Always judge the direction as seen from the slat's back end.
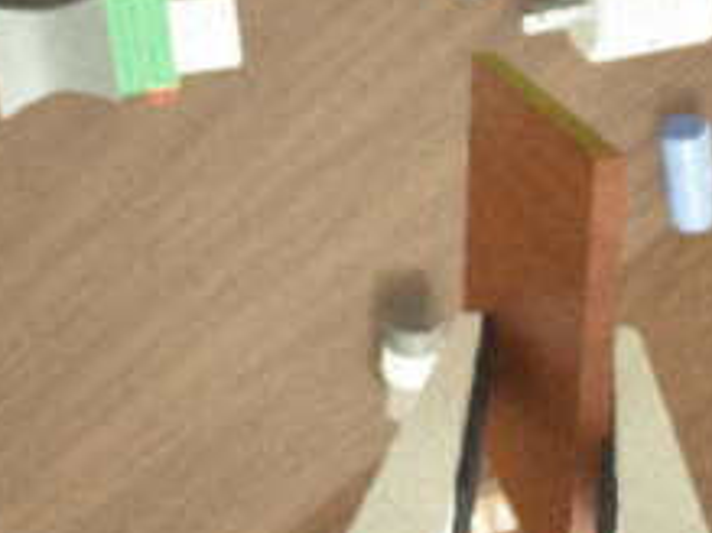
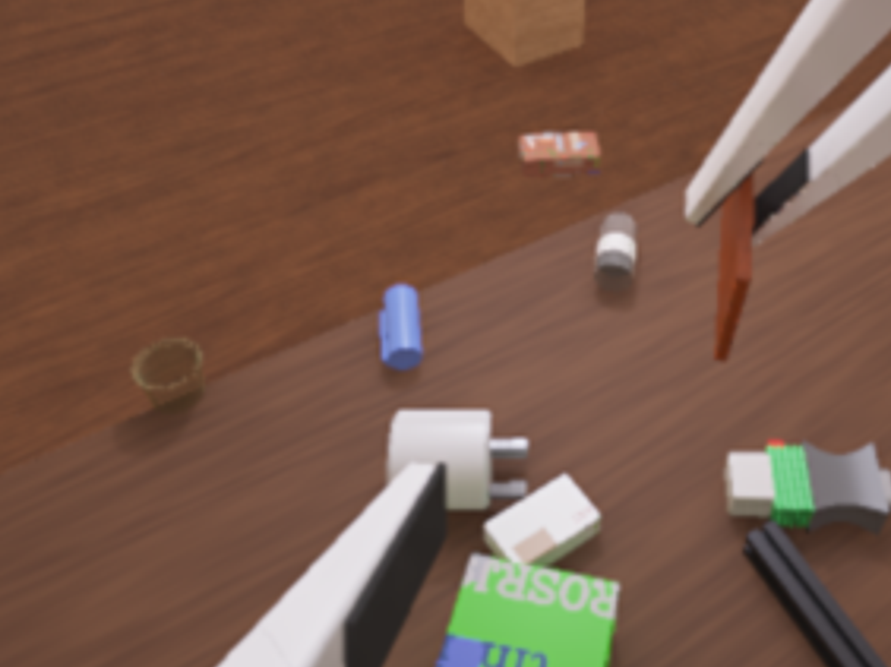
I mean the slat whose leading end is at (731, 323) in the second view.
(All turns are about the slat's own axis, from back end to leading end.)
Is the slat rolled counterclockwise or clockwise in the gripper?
clockwise
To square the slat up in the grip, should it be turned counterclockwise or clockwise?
counterclockwise
